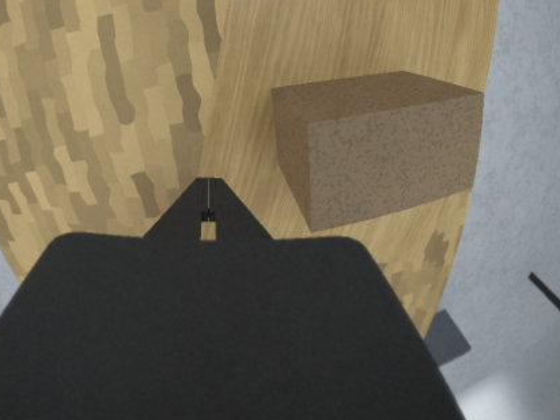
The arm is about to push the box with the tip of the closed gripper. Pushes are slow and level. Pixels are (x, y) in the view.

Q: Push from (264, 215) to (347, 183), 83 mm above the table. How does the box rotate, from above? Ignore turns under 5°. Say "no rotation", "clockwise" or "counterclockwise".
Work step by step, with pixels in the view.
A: In the view, it goes mostly right.
The center of mass is at (371, 134). Projected to the push's height, it's at (402, 157).
The push's line passes through the center of mass.
Pushing right, through the center of mass, slides it with almost no turn.
Answer: no rotation
